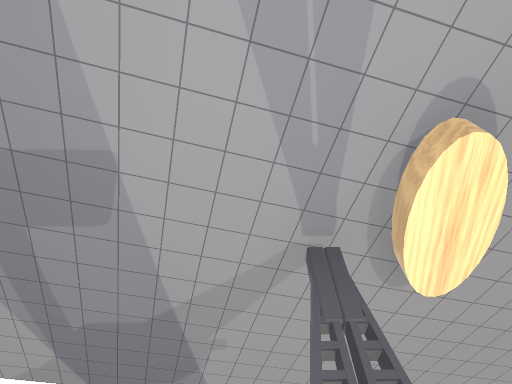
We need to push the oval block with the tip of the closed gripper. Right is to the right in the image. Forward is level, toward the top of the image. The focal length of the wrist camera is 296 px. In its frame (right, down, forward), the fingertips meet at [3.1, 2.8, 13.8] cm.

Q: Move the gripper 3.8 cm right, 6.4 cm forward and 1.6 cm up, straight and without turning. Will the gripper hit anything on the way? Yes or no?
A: No

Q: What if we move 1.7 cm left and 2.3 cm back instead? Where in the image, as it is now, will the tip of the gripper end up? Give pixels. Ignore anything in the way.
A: [283, 286]

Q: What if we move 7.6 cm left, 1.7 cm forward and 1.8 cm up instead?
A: [138, 257]

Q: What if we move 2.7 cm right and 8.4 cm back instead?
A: [348, 348]

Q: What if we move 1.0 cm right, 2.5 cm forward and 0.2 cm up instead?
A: [355, 214]
